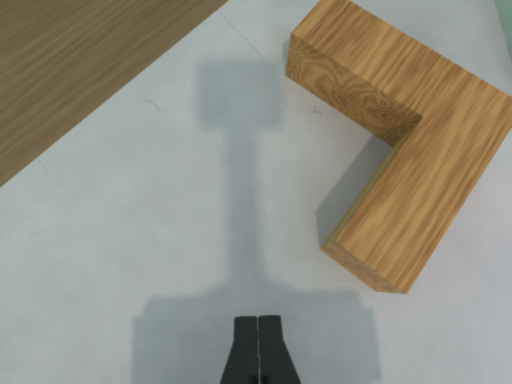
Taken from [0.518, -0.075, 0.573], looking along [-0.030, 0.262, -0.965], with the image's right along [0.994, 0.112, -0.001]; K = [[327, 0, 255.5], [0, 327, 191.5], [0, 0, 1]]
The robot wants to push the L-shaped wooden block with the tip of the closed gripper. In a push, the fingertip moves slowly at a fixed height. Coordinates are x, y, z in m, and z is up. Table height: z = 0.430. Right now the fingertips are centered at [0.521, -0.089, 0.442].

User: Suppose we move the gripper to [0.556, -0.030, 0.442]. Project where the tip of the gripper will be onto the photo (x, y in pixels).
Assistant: [357, 181]

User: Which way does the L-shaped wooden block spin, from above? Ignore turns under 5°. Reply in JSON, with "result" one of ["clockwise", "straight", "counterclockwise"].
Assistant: {"result": "straight"}
